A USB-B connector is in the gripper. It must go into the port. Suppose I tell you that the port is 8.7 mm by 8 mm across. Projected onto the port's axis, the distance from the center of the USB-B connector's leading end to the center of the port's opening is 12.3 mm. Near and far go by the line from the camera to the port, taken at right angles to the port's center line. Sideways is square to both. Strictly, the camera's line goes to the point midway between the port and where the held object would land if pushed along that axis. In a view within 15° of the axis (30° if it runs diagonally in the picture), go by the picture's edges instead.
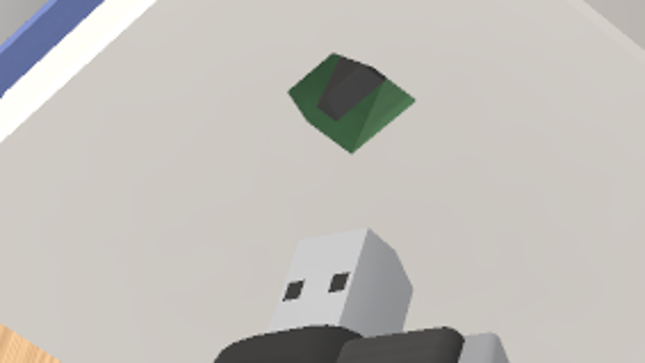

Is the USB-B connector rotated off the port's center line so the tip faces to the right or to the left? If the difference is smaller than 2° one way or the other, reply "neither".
left
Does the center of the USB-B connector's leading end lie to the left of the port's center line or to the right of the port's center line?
right
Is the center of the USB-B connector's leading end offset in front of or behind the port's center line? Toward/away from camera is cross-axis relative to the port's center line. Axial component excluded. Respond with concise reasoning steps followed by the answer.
Tip at (350, 263), port at (347, 100)
Gap along the axis ≈ 12.3 mm
Pushed straight in, it lands at (393, 159)
Its miss has a component of 40.1 px away from the viewer
Scale that way ≈ 9.07 px/mm
Offset = 40.1 / 9.07 = 4.4 mm
Final answer: behind
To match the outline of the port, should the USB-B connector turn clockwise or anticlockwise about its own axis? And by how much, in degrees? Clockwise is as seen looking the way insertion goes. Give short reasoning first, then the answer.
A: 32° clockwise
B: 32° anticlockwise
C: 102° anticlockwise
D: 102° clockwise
Across its tip, its midline runs from (302, 272) to (399, 255)
Matched to the port, that would run from (318, 289) to (383, 237)
So it's rolled about 32° clockwise
Final answer: B
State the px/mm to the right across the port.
12.2
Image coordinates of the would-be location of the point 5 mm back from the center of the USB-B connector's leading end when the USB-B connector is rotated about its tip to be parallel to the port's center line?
(331, 310)
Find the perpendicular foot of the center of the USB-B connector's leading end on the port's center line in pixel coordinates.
(299, 201)
